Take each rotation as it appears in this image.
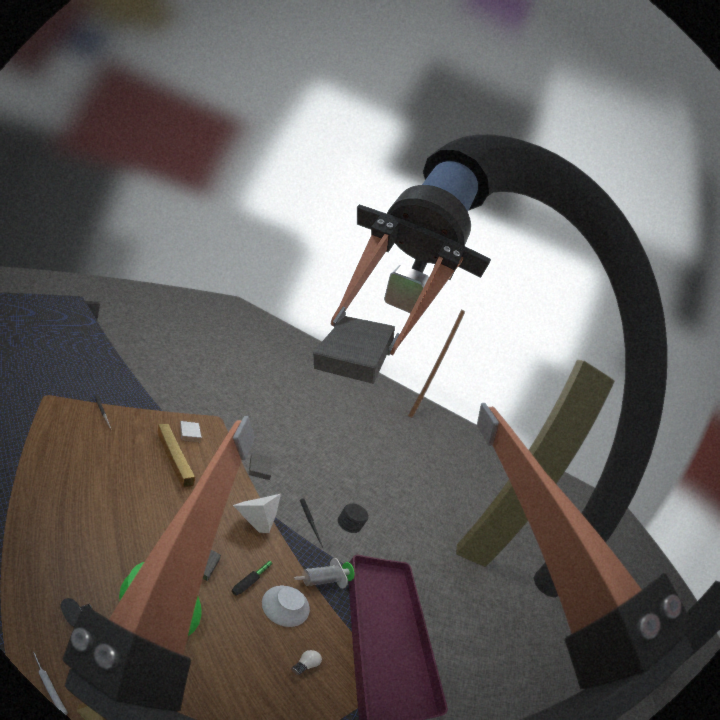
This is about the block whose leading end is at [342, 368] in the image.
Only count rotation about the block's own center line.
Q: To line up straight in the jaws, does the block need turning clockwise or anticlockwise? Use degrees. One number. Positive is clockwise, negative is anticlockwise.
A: 13
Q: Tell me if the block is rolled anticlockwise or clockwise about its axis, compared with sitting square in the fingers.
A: Anticlockwise
